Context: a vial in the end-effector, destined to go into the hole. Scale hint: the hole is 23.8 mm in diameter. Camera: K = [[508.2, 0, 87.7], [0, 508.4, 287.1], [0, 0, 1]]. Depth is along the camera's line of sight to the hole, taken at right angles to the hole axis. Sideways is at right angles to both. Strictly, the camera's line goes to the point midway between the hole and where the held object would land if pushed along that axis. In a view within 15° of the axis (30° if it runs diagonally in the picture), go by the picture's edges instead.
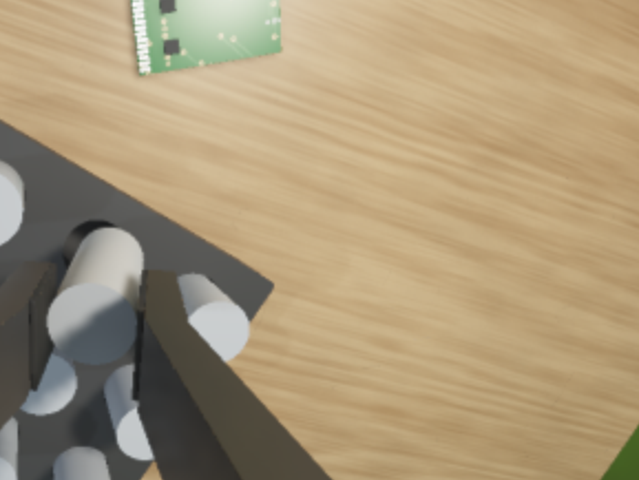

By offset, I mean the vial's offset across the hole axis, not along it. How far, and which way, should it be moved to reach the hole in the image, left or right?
3.3 mm left
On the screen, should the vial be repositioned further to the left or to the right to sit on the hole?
It should be repositioned further to the left.
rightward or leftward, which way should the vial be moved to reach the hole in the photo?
leftward
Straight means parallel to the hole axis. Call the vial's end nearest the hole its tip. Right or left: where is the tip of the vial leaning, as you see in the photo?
right
